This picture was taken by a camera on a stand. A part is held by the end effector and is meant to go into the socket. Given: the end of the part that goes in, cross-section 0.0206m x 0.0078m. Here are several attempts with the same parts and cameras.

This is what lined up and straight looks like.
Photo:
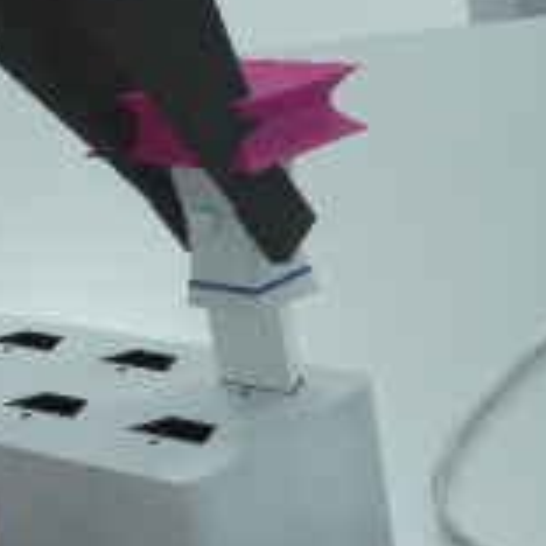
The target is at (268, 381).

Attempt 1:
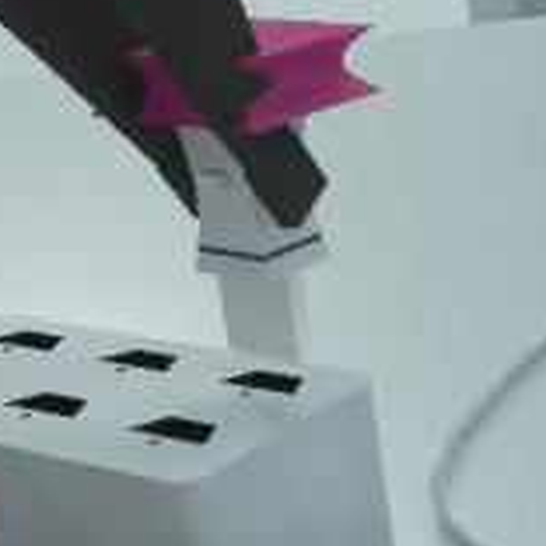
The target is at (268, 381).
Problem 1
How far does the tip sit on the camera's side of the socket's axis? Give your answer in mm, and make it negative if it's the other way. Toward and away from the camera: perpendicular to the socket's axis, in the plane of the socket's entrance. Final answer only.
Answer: 8.0
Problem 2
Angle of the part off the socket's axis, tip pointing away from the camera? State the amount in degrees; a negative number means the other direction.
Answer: 0
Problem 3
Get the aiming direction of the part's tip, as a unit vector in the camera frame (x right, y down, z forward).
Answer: [0.07, 0.92, 0.39]

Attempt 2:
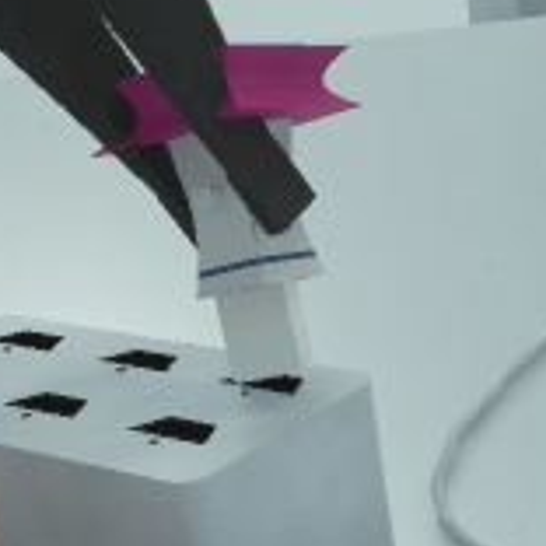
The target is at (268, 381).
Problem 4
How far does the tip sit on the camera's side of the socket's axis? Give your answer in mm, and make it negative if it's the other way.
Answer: 4.3
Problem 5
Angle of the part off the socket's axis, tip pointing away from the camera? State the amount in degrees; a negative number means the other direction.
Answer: -20
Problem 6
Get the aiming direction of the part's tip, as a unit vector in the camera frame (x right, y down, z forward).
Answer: [0.20, 0.98, 0.07]

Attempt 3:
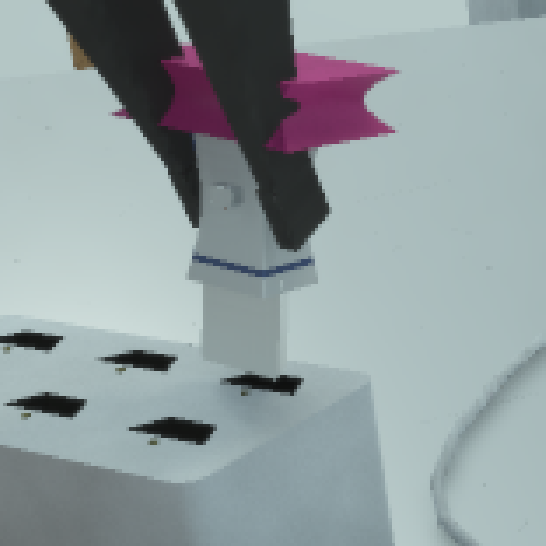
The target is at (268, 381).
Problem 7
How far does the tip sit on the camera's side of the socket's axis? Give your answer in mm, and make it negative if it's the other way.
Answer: -2.6
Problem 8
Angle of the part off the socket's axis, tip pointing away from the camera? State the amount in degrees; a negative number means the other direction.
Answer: -1
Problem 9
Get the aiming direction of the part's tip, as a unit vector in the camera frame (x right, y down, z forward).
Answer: [-0.10, 0.94, 0.32]

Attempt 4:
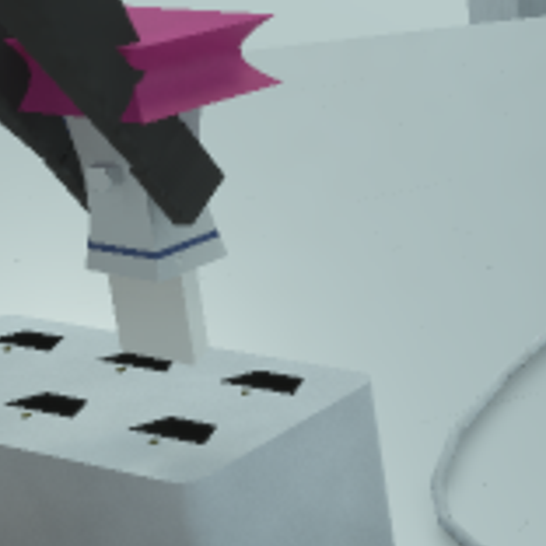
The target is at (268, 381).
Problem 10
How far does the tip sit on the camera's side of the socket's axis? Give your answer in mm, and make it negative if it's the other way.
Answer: 14.7
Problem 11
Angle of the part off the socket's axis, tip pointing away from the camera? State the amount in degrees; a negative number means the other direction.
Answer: 0
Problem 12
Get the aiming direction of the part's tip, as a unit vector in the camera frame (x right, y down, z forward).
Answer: [0.05, 0.92, 0.38]

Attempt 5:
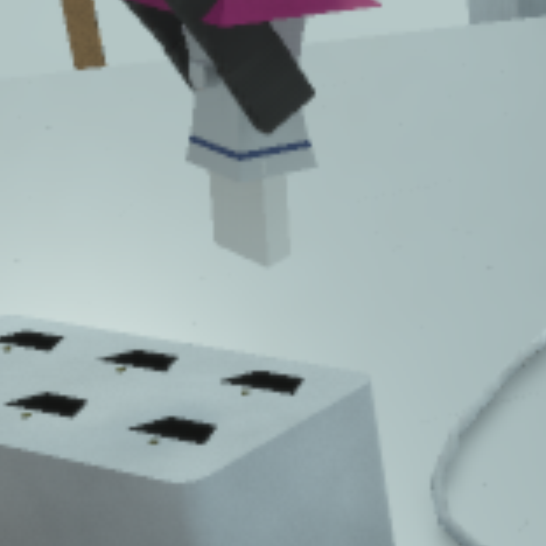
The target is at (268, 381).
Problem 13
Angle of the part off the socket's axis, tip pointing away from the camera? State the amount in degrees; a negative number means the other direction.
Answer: 2
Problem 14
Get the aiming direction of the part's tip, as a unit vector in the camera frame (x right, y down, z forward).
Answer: [-0.03, 0.92, 0.40]

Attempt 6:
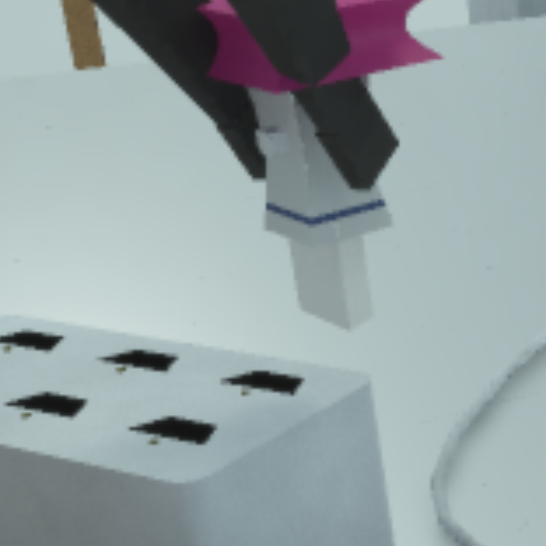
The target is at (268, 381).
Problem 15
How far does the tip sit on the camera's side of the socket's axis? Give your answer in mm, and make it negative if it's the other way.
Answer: 13.6
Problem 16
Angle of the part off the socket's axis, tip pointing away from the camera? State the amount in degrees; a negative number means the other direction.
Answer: 0
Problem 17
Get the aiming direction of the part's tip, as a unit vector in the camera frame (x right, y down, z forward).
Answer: [0.07, 0.92, 0.39]

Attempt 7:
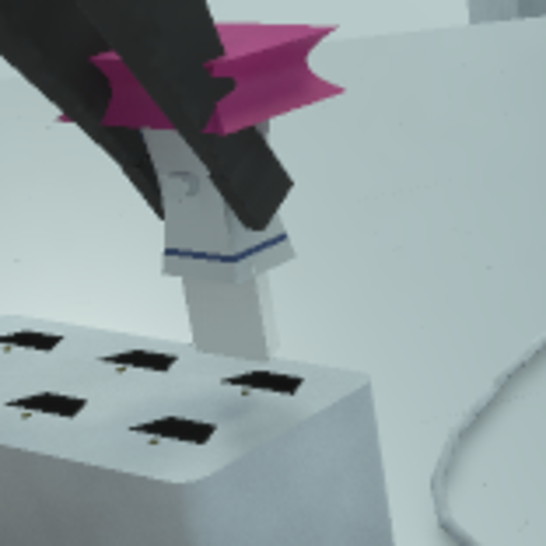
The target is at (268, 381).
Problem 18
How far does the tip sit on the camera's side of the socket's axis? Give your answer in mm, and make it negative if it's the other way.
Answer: 3.4
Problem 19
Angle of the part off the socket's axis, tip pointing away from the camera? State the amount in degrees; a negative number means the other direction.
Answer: 0
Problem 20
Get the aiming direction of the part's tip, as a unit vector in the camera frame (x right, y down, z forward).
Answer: [0.07, 0.92, 0.39]
